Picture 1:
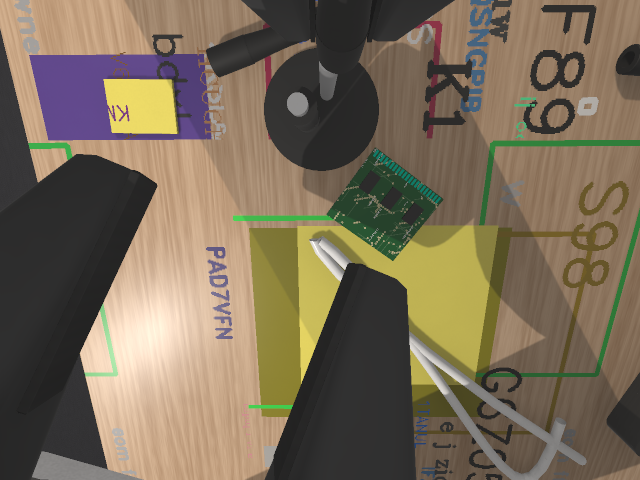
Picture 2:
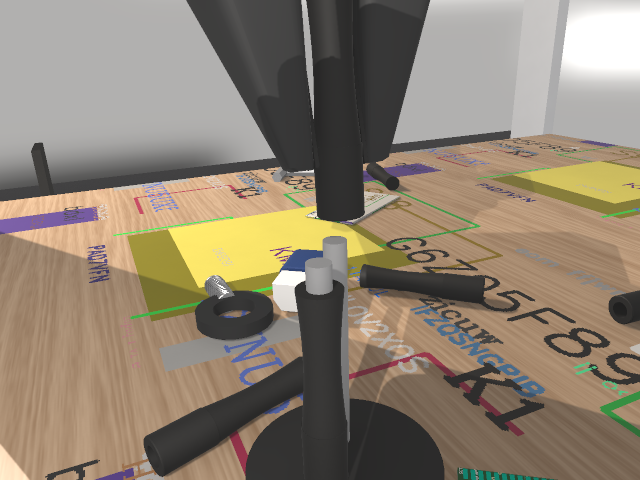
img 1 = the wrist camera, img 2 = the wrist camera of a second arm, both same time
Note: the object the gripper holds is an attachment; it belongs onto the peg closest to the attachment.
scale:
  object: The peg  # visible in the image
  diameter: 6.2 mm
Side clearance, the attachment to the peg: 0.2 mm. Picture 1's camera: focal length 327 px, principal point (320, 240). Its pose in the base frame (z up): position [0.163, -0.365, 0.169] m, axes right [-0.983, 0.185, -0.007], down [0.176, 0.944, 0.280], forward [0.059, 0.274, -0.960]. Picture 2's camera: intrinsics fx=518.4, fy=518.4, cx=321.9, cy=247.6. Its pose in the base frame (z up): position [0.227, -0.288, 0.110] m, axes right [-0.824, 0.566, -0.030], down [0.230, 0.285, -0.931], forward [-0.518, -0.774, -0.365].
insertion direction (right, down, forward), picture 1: [0.01, -0.28, 0.96]

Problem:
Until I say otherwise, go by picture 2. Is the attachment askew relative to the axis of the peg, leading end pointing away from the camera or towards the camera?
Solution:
towards

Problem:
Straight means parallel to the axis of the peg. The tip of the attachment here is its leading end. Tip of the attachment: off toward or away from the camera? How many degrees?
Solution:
Toward, 3°
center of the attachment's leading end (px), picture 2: (340, 215)

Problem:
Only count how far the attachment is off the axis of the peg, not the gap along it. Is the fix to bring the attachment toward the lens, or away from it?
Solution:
Toward the lens, 2.1 mm.

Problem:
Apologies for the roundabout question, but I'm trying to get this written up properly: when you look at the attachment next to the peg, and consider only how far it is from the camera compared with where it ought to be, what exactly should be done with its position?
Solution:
Move it closer to the camera
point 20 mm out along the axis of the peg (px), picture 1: (331, 38)

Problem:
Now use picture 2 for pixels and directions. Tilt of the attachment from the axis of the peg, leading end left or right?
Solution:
right
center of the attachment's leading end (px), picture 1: (339, 50)
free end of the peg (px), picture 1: (329, 60)
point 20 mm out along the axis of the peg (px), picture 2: (332, 161)
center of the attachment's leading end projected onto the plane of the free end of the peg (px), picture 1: (338, 55)
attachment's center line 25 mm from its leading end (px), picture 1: (344, 5)
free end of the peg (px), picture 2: (334, 240)

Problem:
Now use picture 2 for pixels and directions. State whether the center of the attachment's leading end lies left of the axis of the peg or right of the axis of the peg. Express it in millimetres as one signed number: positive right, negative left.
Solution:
1.7
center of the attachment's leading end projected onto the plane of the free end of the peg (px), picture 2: (341, 237)

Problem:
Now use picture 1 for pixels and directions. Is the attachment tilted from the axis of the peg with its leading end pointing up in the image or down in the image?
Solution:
down

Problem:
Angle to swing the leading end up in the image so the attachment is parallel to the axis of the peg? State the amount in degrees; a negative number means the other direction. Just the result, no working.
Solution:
3
